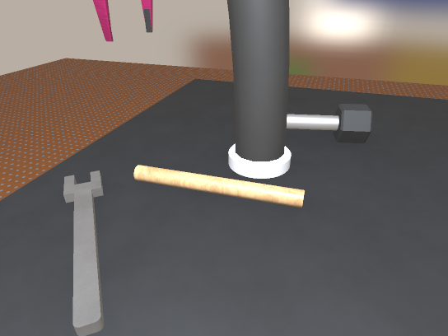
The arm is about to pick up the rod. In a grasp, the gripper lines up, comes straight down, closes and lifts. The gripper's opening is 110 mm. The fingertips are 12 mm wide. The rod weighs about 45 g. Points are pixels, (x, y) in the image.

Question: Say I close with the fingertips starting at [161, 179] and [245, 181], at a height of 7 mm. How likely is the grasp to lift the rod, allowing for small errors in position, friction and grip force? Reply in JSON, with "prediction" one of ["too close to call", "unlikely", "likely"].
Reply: {"prediction": "unlikely"}
